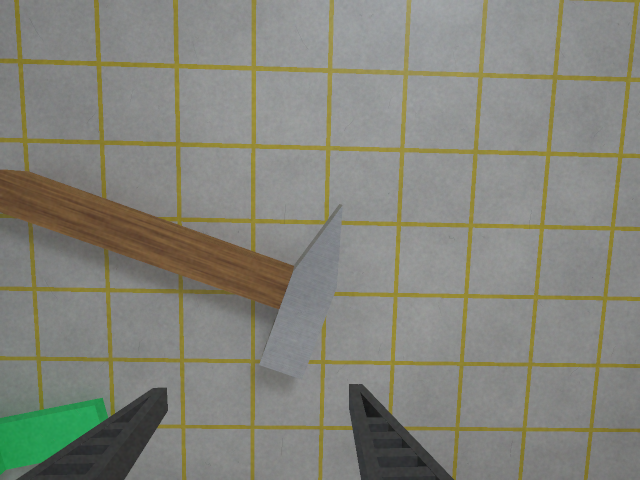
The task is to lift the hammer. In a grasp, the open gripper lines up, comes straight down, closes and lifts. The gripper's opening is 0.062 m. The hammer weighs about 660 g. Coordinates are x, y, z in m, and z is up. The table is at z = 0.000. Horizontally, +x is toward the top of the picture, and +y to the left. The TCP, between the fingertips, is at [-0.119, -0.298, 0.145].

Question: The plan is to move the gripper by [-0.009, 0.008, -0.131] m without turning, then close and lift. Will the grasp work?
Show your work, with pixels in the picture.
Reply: Open fingertips: [226, 311] and [319, 310]
Their height above the table: 0.013 m
Way in: a finger hits the hammer at [327, 311].
Answer: No

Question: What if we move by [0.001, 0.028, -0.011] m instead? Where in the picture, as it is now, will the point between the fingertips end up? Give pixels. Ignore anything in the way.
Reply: [186, 379]

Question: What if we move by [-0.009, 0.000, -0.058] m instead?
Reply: [274, 354]
